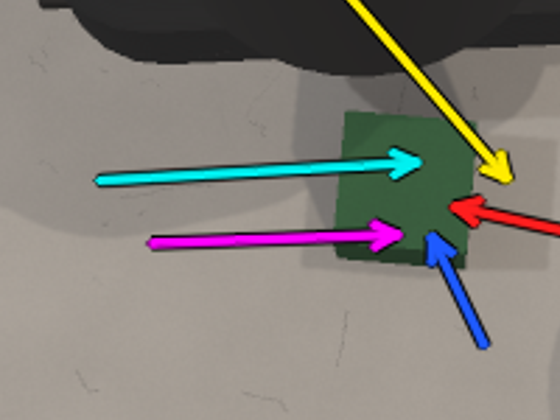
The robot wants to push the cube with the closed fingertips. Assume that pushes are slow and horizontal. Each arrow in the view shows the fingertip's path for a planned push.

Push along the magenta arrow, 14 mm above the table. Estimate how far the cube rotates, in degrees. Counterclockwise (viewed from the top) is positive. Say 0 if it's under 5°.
34
